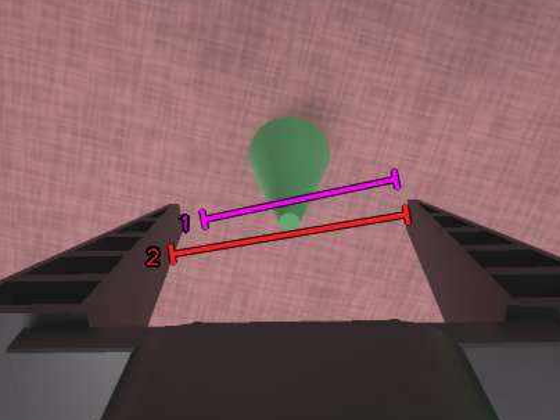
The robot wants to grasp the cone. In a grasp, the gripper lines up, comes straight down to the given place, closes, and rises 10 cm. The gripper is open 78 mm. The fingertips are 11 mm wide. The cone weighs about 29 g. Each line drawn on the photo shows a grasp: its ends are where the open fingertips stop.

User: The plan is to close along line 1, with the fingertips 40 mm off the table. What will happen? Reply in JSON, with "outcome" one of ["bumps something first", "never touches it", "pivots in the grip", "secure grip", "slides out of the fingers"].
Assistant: {"outcome": "secure grip"}
